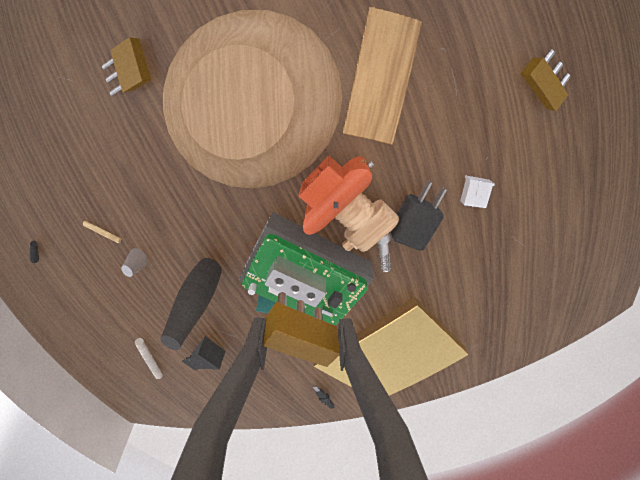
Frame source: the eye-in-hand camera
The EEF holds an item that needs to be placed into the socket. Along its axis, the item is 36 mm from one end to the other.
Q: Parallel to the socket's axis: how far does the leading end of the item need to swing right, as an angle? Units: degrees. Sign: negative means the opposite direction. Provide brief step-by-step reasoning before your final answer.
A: Leading end at [300, 303]
30 mm back along its center line: [302, 342]
If it were straight, that would be at [295, 343]
The difference has a component of 7.1 px right
At about 2.0 px/mm, that's 7.1 / 2.0 = 3.6 mm
Its back end leans asin(3.6 / 30) = 7° that way, so its leading end points left
Final answer: 7
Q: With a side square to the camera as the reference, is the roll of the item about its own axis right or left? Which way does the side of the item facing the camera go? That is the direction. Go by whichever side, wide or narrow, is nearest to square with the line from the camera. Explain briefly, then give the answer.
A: Across its leading end, its midline runs from [278, 293] to [320, 311]
Square to the camera, that would run from [276, 304] to [324, 301]
So it's rolled about 33° right
Final answer: Right
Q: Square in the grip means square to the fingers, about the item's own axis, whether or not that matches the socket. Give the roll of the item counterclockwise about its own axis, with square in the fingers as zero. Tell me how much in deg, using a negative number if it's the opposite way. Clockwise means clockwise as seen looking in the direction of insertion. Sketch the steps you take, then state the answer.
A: Across its leading end, its midline runs from [278, 293] to [320, 311]
Square in the fingers, that would run from [275, 303] to [324, 302]
So it's rolled about 32° clockwise
Final answer: -32
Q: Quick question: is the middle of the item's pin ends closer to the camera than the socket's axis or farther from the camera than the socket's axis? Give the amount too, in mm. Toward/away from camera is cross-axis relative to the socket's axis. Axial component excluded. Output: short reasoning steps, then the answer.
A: Leading end at [300, 303], socket at [295, 289]
Gap along the axis ≈ 25.1 mm
Pushed straight in, it lands at [303, 276]
Its miss has a component of 13.9 px closer to the camera
Scale that way ≈ 1.16 px/mm
Offset = 13.9 / 1.16 = 12.0 mm
Final answer: Closer, 12.0 mm
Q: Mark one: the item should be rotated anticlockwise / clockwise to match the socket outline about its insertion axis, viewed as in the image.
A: anticlockwise
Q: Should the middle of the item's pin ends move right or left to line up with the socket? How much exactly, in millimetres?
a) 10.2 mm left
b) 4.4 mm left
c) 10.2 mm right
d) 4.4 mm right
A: b
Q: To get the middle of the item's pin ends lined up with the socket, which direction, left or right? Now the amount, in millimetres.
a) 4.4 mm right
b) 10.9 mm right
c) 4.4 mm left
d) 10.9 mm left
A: c
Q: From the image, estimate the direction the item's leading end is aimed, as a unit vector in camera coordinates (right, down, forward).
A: [-0.08, -0.48, 0.87]
